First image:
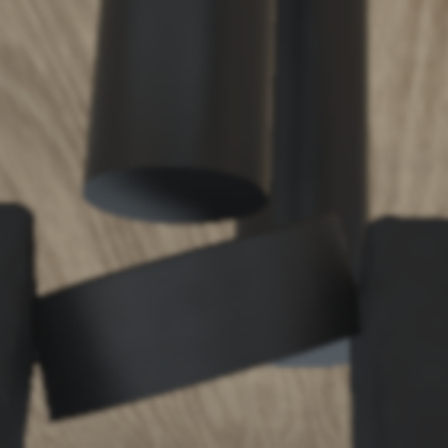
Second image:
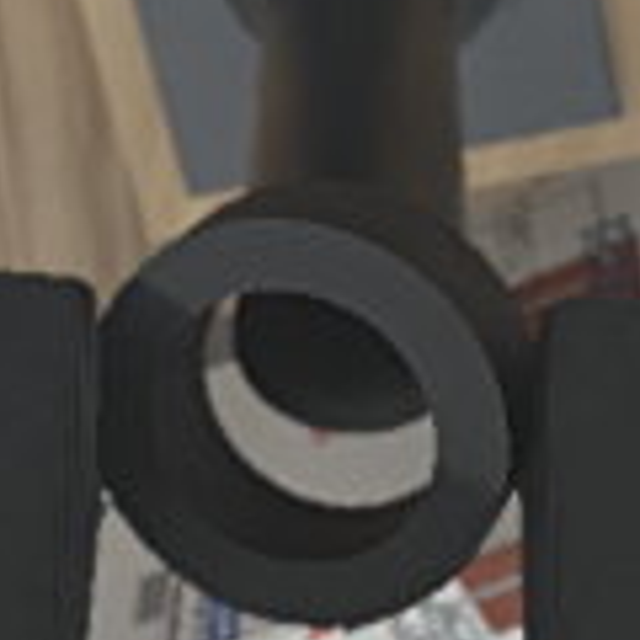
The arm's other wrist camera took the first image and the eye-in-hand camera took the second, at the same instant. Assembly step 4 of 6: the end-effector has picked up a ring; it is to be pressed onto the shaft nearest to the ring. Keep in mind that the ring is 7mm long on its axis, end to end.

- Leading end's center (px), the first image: (183, 256)
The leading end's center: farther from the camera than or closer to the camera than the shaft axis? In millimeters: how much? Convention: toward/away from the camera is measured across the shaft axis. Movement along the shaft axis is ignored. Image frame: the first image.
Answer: Farther, 0.1 mm
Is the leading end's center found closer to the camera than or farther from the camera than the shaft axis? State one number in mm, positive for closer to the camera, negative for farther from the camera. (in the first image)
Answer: -0.1
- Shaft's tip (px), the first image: (175, 197)
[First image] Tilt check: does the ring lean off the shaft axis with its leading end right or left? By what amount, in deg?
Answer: Left, 17 degrees
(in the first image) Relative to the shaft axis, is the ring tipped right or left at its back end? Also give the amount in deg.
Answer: Right, 17 degrees
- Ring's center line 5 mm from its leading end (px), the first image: (202, 338)
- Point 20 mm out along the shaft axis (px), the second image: (349, 596)
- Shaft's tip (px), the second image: (353, 338)
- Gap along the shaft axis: 3.7 mm
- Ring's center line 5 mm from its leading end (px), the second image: (305, 413)
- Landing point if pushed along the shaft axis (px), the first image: (187, 198)
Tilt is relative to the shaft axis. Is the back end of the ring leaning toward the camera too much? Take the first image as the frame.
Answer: No
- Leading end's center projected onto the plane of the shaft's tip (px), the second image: (338, 335)
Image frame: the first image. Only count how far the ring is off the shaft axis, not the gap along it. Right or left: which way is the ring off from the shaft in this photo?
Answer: It's off to the right.
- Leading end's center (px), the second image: (337, 378)
